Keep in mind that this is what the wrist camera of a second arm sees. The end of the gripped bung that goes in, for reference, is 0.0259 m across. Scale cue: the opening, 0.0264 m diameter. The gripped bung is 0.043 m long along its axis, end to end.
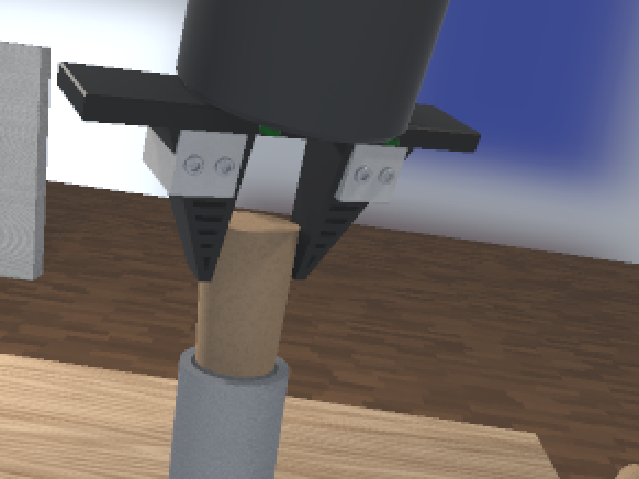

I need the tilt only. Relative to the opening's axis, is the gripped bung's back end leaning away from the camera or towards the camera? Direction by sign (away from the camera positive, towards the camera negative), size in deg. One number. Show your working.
If it were straight, the gripped bung would be seen about 68° from end-on
It's seen about 68° from end-on
Its back end leans 68 - 68 = 0°
Final answer: 0
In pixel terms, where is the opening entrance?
[234, 363]
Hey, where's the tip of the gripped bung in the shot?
[235, 360]
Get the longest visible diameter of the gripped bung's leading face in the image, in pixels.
79 px
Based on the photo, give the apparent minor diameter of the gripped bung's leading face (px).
29 px
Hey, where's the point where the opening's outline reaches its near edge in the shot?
[232, 380]
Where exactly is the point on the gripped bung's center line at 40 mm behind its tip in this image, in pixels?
[250, 230]
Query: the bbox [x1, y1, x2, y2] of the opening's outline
[191, 347, 278, 380]
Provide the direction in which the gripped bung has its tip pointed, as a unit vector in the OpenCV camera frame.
[-0.13, 0.95, 0.30]
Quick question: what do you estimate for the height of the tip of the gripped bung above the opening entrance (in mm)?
0.7 mm
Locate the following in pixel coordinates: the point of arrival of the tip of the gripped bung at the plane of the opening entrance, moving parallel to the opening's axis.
[234, 363]
